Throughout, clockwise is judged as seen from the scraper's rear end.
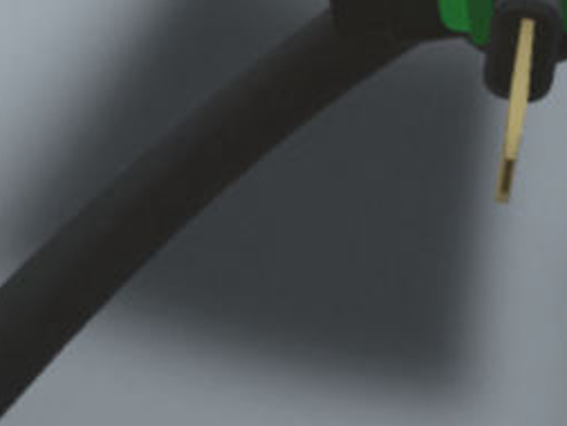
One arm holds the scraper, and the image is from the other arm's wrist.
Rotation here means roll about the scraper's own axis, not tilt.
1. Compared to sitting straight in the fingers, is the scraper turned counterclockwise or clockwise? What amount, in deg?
Counterclockwise, 18 degrees

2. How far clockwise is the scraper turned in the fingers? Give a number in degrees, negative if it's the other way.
-18
